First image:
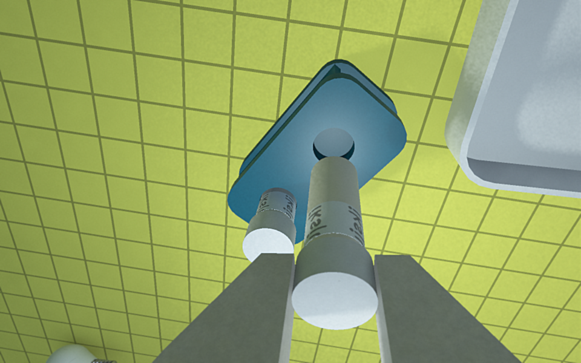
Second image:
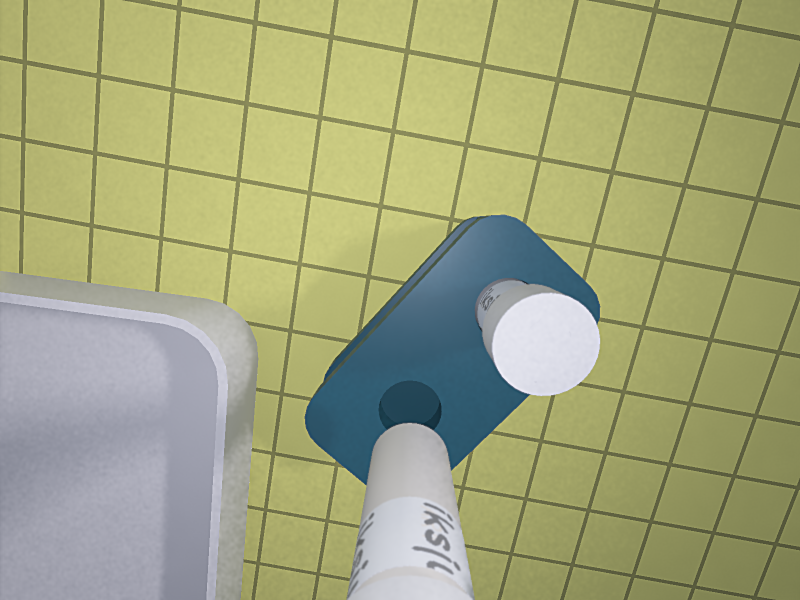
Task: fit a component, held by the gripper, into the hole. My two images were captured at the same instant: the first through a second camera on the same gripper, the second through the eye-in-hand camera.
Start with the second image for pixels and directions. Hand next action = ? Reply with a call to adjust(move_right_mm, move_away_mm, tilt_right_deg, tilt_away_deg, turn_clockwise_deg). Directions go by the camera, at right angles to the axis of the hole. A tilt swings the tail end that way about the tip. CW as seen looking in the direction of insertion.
adjust(0.0, 0.0, 0, 2, 0)
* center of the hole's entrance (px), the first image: (333,147)
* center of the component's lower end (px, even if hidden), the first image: (333,174)
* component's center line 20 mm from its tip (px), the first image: (334,213)
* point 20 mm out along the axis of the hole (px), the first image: (333,173)
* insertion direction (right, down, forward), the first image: [0.10, -0.50, 0.86]
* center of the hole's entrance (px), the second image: (410,410)
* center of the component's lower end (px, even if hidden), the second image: (409,456)
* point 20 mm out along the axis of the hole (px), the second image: (409,455)
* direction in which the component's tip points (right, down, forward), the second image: [0.02, -0.14, 0.99]
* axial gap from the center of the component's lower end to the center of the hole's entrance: 20.6 mm
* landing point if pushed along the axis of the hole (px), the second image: (410,410)
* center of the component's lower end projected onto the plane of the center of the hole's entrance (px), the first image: (333,147)
